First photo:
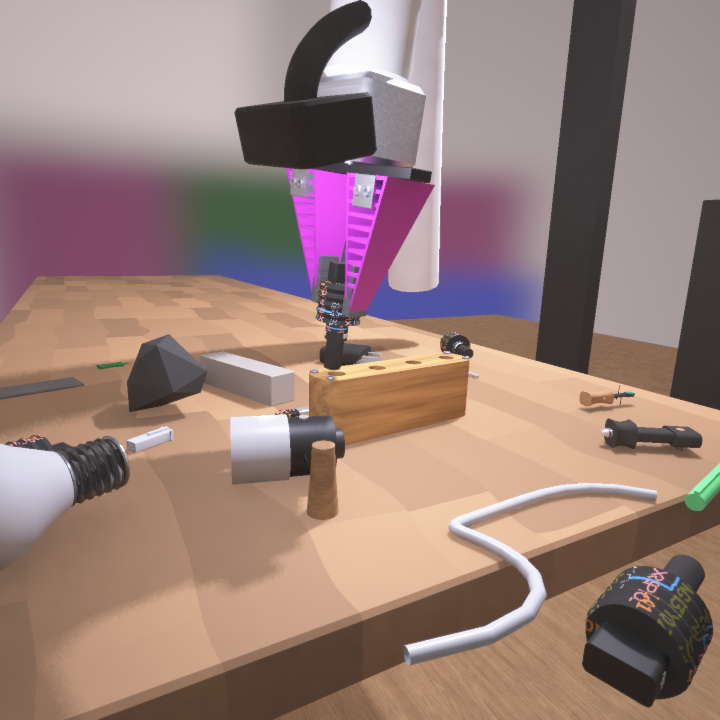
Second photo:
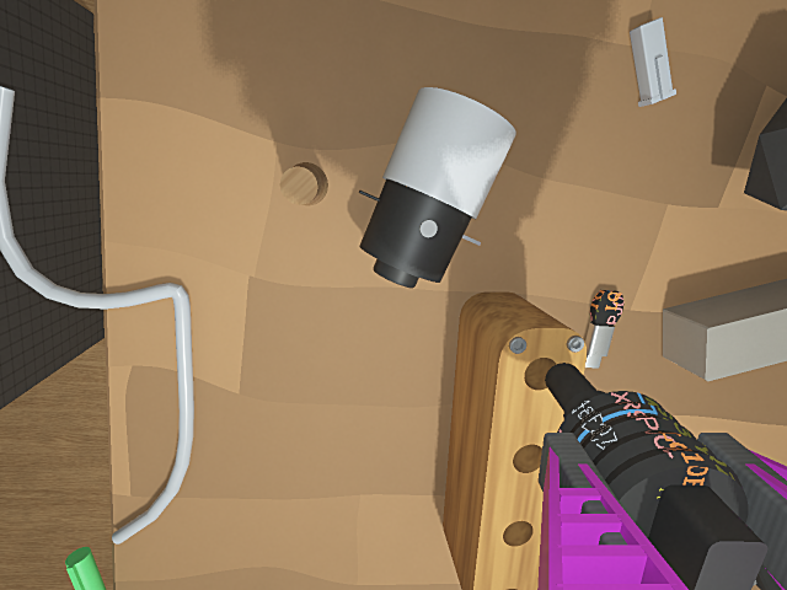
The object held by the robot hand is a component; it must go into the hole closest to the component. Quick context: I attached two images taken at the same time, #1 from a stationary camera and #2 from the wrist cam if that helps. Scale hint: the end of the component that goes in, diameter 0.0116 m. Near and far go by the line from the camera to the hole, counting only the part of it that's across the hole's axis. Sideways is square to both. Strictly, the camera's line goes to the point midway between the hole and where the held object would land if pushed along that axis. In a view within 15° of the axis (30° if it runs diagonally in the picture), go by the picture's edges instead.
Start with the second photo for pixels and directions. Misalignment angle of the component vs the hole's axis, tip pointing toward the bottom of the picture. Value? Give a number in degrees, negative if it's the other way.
-7
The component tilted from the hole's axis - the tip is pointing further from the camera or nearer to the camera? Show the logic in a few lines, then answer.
If it were straight, the component would be seen about 40° from end-on
It's seen about 36° from end-on
Its back end leans 40 - 36 = 4° nearer to the camera, so its tip points further from the camera
Answer: Further
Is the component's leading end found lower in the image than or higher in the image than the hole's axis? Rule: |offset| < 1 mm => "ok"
Higher
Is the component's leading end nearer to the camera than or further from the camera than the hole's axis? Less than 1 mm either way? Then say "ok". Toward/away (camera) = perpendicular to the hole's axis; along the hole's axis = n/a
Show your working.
The second photo: tip at [561, 377], hole at [541, 374]
The first photo: tip at [331, 367], hole at [336, 373]
Let g be the gap along the axis, d the offset away from the second photo's camera, and s the offset downward in the second photo
s ≈ -3.8 mm
In the second photo it looks 5.2 mm out along the axis: 0.62 g + 0.78 d + 0.02 s = 5.2
In the first photo it looks 4.2 mm out along the axis: 0.97 g + 0.25 d - 0.03 s = 4.2
Solving: g = 3.1 mm, d = 4.3 mm
Answer: Further
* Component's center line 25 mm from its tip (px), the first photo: [336, 331]
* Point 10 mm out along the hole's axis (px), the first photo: [336, 358]
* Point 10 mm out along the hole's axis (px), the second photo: [556, 388]
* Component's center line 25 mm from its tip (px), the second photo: [597, 422]
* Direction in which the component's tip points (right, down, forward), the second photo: [0.00, -0.31, 0.95]
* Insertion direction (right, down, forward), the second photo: [-0.14, -0.27, 0.95]
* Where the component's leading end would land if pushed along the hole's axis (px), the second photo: [556, 373]
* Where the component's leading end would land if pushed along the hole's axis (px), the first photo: [331, 371]
